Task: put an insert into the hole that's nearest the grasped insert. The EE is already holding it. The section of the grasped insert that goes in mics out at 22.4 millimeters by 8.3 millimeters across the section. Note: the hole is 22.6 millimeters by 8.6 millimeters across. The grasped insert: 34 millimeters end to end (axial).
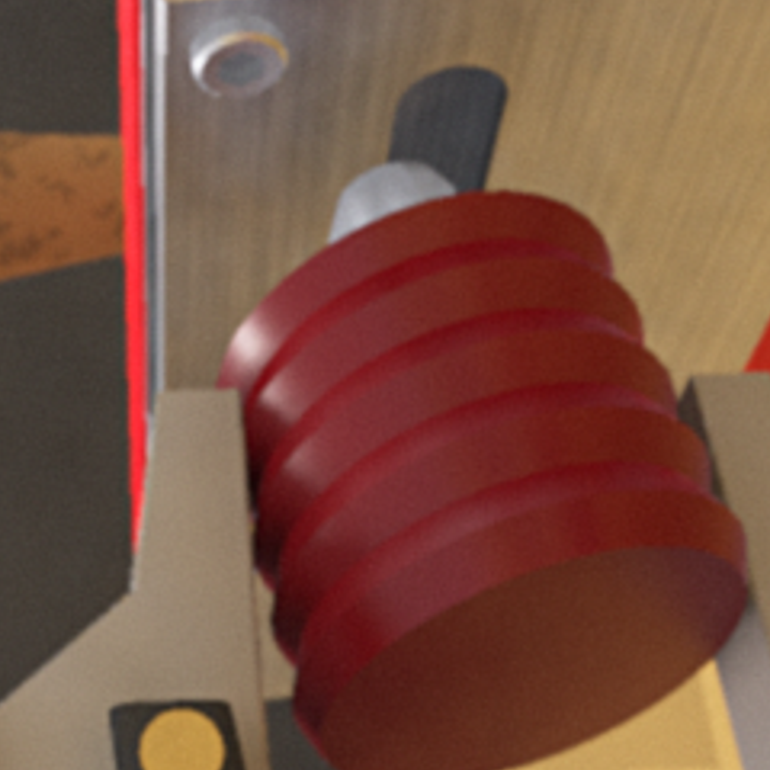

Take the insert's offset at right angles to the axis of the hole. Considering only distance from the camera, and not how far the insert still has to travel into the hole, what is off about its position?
It is too close to the camera
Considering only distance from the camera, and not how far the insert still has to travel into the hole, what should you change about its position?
Move it farther from the camera
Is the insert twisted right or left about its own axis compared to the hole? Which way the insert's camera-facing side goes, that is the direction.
Right
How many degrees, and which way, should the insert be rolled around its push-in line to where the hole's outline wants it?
5° counterclockwise.
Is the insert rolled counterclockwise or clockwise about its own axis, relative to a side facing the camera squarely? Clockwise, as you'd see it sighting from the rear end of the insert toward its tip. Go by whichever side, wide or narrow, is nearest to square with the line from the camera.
Clockwise
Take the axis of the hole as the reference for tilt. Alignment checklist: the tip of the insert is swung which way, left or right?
left
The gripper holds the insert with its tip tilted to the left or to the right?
The tip is tilted to the left.
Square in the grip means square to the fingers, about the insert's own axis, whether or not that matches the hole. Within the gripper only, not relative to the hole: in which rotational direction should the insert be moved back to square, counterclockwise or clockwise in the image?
Counterclockwise
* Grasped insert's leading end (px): (373, 250)
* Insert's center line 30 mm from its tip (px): (509, 625)
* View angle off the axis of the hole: 53°
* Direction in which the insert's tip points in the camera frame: [-0.21, -0.76, 0.62]
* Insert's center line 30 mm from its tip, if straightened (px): (469, 632)
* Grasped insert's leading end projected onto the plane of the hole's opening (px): (353, 172)
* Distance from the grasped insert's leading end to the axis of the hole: 6.7 mm
